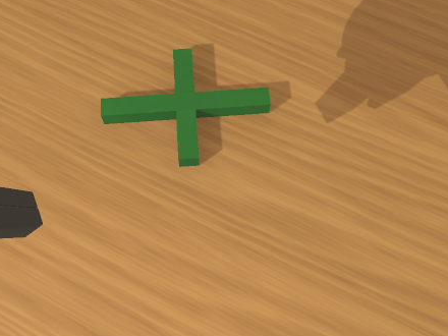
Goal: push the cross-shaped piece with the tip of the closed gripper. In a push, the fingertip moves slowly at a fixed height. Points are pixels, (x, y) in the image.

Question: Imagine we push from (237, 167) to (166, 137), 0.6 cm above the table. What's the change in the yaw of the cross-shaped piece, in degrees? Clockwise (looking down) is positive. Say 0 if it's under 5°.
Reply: 36
